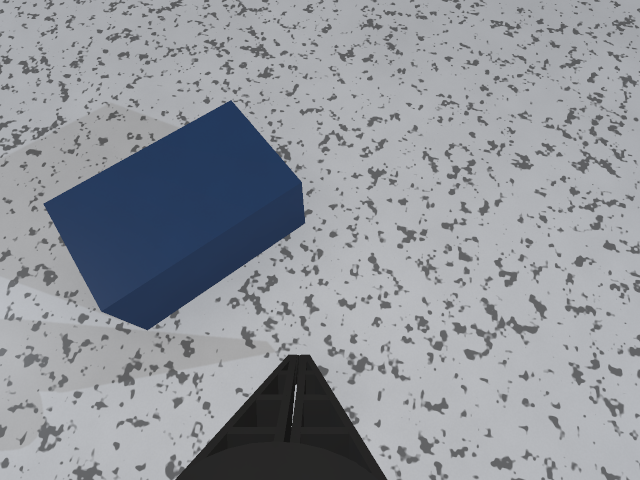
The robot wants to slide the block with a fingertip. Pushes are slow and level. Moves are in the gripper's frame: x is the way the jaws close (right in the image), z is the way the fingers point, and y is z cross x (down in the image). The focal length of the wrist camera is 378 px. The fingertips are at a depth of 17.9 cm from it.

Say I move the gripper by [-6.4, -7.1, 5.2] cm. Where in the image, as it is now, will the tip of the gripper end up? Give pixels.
[188, 196]

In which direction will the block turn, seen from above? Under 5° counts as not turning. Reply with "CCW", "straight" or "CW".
CCW
